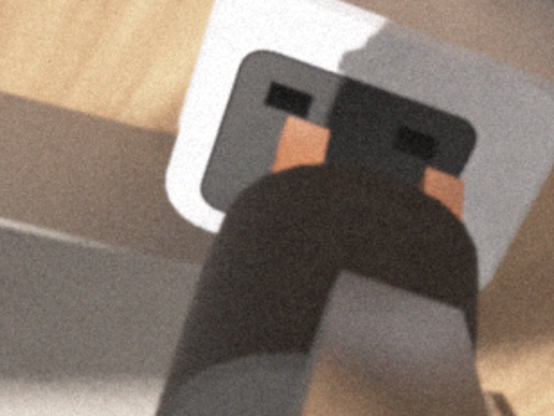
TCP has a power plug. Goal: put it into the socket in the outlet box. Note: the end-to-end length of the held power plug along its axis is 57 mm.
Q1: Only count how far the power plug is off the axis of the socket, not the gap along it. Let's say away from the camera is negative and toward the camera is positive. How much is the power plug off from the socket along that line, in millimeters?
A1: +5.6 mm

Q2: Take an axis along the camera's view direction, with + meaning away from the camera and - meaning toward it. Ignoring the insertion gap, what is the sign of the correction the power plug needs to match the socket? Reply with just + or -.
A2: +

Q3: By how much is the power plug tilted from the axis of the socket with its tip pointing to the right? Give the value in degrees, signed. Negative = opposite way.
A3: -0.2

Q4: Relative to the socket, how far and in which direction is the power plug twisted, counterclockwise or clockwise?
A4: It's twisted 1.9° clockwise.
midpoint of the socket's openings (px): [336, 165]
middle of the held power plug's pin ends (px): [352, 202]
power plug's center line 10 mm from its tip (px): [345, 242]
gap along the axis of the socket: 16.0 mm
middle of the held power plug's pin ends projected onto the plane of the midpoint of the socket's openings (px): [363, 143]
